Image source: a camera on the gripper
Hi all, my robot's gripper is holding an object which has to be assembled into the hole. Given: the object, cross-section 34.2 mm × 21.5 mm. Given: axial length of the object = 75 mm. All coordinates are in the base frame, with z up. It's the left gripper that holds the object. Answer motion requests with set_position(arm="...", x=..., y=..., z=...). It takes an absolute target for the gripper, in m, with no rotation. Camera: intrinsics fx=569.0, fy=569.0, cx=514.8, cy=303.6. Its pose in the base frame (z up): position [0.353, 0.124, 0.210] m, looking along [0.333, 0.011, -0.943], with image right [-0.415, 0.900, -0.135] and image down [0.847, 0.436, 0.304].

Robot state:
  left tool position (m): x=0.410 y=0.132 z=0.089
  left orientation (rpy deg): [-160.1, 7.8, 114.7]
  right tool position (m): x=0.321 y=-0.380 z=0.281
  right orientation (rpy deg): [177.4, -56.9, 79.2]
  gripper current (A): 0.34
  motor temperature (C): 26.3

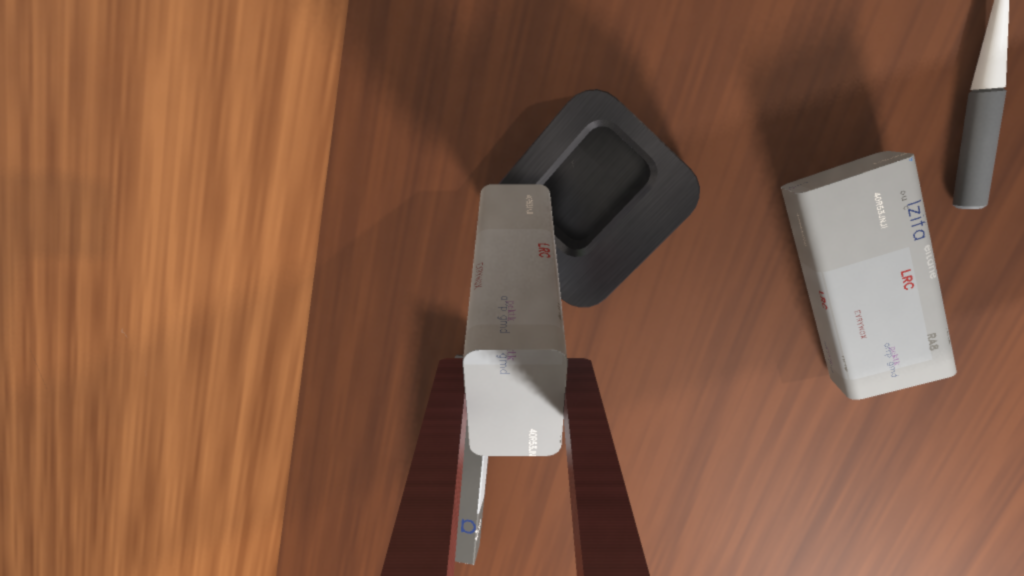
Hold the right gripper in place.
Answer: set_position(arm="right", x=0.321, y=-0.380, z=0.281)
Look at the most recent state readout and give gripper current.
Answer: 0.34 A
